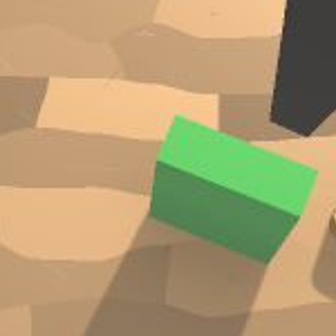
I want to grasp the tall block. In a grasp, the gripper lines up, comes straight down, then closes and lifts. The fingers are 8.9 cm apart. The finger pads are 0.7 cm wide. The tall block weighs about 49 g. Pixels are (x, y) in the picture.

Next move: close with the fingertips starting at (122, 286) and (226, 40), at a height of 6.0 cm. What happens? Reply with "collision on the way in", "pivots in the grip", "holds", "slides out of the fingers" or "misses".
holds
